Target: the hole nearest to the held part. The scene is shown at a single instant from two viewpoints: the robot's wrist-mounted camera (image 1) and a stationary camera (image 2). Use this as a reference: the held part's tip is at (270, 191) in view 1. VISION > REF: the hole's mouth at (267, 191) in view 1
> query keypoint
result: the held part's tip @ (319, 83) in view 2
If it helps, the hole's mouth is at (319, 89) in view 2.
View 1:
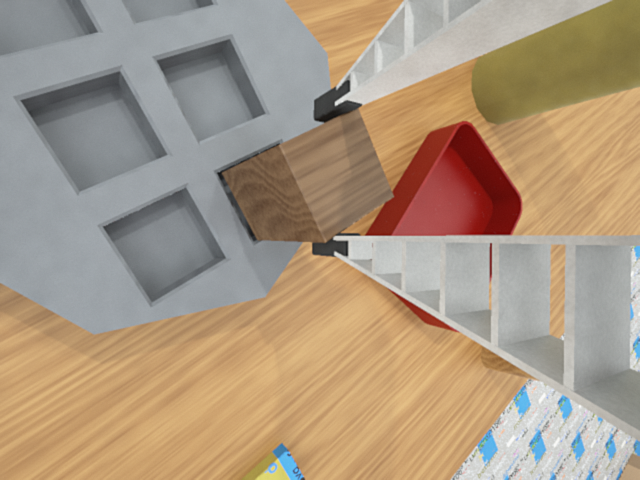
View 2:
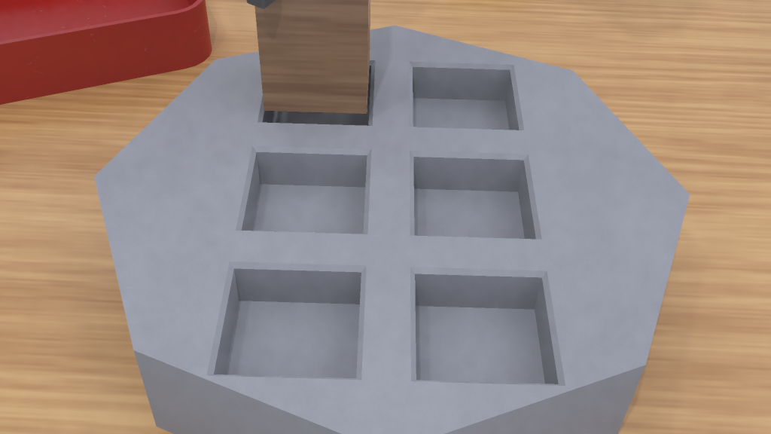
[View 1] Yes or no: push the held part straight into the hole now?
Yes. It's lined up and straight, so slide it straight in.

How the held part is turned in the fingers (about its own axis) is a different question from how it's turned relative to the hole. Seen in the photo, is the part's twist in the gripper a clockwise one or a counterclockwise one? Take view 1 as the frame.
It's a counterclockwise twist.

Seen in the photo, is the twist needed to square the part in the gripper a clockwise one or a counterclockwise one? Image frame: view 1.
It's a clockwise twist.
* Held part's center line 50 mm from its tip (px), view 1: (317, 179)
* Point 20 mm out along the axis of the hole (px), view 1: (283, 187)
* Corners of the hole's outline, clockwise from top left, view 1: (217, 172), (280, 142), (311, 207), (254, 241)
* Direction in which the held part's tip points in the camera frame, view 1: [-0.52, -0.01, 0.86]
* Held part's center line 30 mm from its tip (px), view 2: (316, 17)
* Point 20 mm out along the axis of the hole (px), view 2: (317, 47)
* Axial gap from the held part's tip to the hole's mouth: 2.9 mm
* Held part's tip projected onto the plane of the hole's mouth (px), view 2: (319, 89)
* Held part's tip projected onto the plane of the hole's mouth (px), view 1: (267, 191)
